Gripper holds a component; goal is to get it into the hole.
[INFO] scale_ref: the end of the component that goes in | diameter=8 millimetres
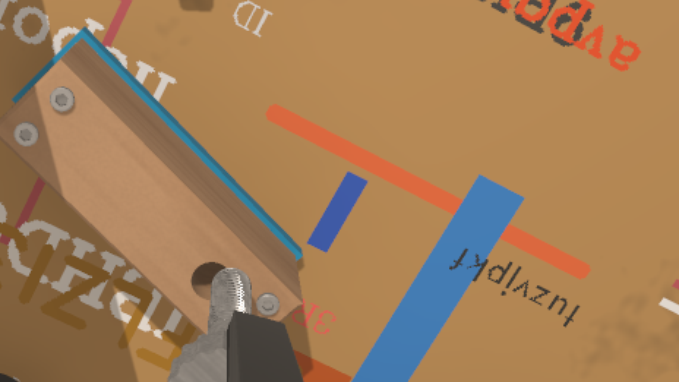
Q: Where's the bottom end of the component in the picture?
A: (231, 285)
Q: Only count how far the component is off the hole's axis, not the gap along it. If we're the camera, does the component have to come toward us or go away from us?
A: away from us
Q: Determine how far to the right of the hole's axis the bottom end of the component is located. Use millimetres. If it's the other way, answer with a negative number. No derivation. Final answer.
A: 4
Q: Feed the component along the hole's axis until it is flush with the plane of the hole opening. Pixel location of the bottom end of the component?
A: (231, 268)
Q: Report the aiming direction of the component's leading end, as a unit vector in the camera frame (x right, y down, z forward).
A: [0.02, -0.37, 0.93]
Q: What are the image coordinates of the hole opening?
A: (211, 281)
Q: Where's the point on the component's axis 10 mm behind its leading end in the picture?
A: (230, 307)
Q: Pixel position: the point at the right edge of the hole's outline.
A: (232, 281)
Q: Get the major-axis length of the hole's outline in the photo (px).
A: 41 px
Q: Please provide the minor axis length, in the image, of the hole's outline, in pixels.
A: 38 px
